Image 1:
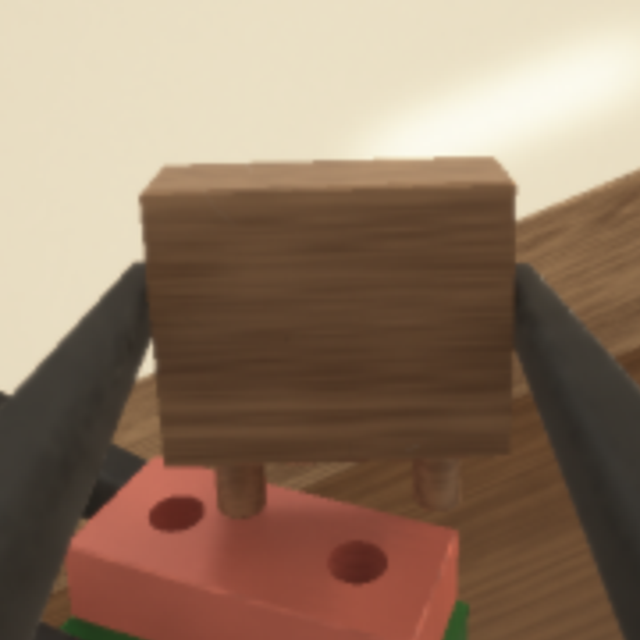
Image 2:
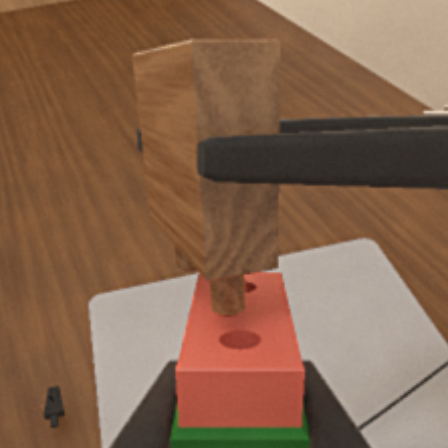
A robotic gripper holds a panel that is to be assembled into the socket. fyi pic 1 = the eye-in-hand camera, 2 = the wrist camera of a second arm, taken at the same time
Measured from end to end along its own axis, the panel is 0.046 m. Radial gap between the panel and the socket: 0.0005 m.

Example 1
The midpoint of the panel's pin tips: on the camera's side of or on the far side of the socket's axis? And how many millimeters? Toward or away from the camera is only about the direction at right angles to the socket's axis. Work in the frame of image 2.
8.2 mm to the far side
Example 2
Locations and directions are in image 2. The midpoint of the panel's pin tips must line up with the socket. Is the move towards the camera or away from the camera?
towards
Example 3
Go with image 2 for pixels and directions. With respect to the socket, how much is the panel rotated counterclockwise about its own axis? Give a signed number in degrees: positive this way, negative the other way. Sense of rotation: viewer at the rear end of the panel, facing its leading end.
+22
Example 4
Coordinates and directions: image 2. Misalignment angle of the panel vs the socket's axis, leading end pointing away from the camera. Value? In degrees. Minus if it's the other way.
+2
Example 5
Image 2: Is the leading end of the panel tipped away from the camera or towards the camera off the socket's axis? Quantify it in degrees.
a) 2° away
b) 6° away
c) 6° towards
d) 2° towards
a
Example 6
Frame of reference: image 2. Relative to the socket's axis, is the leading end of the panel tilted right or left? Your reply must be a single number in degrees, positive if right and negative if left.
+2
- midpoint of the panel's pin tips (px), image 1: (340, 503)
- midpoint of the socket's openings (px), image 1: (263, 536)
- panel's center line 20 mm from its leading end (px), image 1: (335, 367)
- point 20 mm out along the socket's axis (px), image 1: (258, 402)
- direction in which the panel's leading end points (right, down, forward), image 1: [0.03, 0.97, 0.25]
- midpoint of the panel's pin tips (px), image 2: (207, 286)
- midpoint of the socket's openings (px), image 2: (240, 310)
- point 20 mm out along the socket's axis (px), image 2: (240, 213)
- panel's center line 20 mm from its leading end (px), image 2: (201, 195)
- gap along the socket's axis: 2.1 mm
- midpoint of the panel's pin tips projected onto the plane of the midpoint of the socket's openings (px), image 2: (207, 295)
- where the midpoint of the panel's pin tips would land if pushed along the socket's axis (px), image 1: (340, 516)
